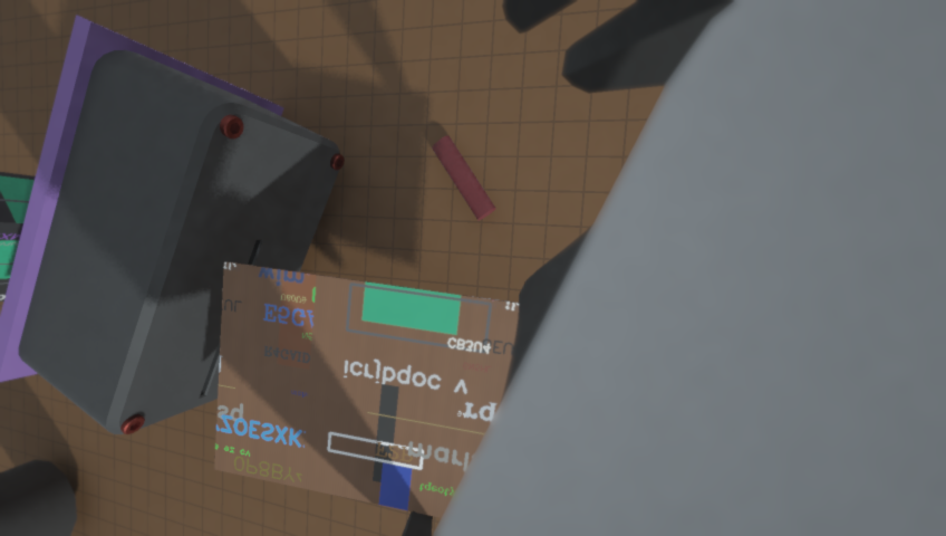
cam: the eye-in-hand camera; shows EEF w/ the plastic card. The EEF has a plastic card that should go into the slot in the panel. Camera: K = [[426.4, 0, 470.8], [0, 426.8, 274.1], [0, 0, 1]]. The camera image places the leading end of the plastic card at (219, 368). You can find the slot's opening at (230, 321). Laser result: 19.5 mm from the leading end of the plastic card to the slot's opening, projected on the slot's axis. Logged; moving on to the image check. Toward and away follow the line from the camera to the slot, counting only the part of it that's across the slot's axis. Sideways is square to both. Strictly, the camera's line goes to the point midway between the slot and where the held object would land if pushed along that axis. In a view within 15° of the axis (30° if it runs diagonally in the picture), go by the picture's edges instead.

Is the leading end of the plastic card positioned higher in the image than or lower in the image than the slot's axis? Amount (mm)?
lower, 11.3 mm
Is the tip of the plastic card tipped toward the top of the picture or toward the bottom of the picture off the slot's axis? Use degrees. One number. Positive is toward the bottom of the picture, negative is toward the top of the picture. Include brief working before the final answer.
Tip at (219, 368)
50 mm back along its center line: (411, 402)
If it were straight, that would be at (380, 481)
The difference has a component of 81.9 px toward the top of the picture
At about 4.72 px/mm, that's 81.9 / 4.72 = 17.4 mm
Its back end leans asin(17.4 / 50) = 20° that way, so its tip points toward the bottom of the picture
=> 20
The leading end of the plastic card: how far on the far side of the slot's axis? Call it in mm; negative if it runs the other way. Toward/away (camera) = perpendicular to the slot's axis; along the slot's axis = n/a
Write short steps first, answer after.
Tip at (219, 368), slot at (230, 321)
Gap along the axis ≈ 19.5 mm
Pushed straight in, it lands at (166, 330)
Its miss has a component of 40.1 px to the near side
Scale that way ≈ 2.32 px/mm
Offset = 40.1 / 2.32 = 17.3 mm
=> -17.3
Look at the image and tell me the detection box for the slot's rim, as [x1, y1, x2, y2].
[201, 242, 261, 395]
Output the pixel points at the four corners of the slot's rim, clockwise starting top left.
(256, 242), (261, 242), (206, 393), (201, 395)
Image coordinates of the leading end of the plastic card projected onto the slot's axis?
(277, 352)
